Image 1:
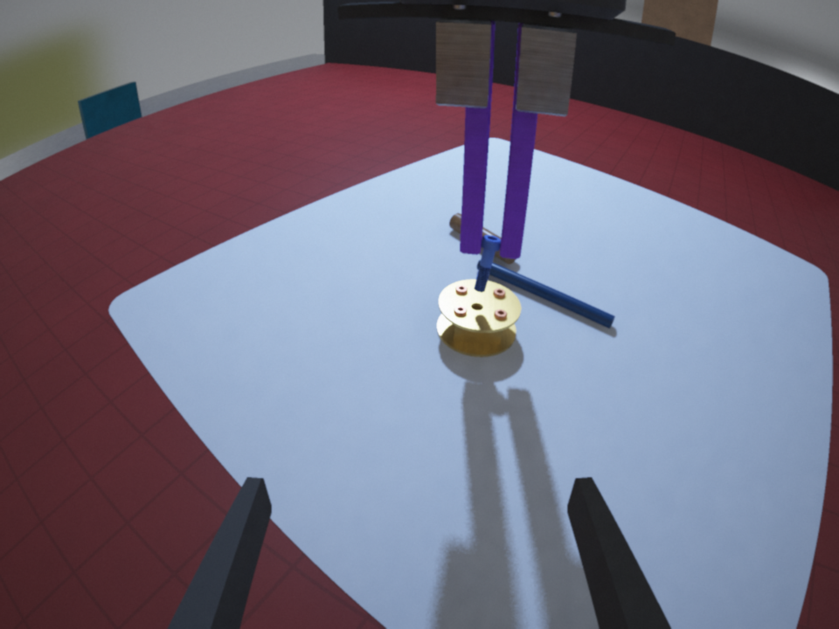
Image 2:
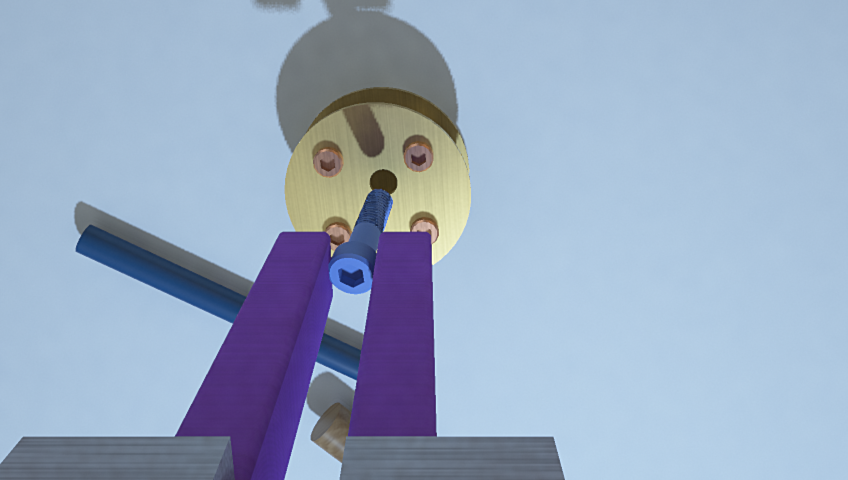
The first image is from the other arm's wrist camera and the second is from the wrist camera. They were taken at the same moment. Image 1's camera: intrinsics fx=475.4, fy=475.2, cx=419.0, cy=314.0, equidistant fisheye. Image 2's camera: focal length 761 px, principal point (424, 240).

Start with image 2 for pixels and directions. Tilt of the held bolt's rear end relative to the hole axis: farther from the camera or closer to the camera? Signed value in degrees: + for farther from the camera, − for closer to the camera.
+11
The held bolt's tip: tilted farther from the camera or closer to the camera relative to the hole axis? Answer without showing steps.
closer
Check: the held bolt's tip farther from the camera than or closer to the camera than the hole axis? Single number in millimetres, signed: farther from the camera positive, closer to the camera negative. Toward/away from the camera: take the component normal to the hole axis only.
+0.5
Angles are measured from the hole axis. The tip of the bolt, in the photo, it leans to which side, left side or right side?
right
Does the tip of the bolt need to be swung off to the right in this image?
No.
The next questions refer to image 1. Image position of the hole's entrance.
(477, 306)
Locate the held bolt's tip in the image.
(479, 289)
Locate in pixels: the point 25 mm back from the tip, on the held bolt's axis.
(490, 243)
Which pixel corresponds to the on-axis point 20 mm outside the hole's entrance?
(481, 274)
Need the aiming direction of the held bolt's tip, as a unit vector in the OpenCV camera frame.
[-0.17, 0.85, 0.49]
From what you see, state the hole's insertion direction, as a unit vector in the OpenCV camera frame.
[-0.03, 0.78, 0.63]
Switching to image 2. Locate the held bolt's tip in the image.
(379, 200)
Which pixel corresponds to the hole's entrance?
(383, 182)
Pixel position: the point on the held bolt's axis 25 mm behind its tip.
(354, 267)
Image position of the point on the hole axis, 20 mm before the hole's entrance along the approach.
(375, 214)
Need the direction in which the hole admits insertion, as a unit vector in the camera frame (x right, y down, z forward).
[0.03, -0.39, 0.92]
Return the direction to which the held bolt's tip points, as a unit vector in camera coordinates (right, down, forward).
[0.14, -0.54, 0.83]
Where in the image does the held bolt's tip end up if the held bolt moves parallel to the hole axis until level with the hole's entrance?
(383, 185)
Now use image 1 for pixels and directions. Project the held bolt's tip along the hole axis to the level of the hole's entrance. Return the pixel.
(477, 306)
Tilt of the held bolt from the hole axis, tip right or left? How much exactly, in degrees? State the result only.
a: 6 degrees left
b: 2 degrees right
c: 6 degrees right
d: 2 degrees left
a
